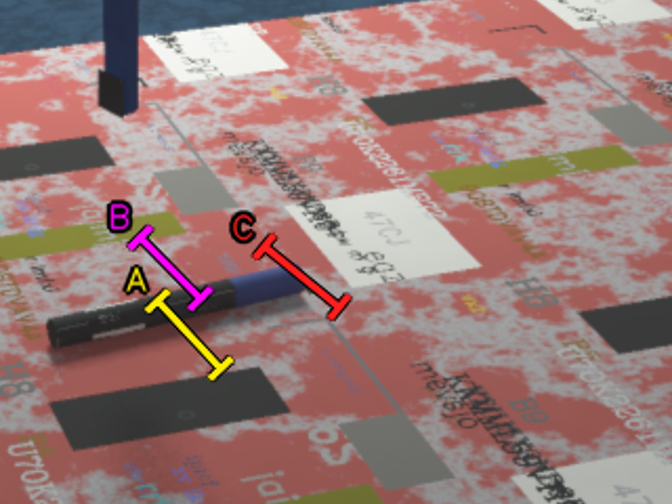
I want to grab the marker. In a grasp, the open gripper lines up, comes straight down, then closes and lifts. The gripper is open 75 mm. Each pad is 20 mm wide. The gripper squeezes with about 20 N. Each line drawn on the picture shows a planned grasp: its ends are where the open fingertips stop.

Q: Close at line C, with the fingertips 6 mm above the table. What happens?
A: It's held firmly, and lifts cleanly.
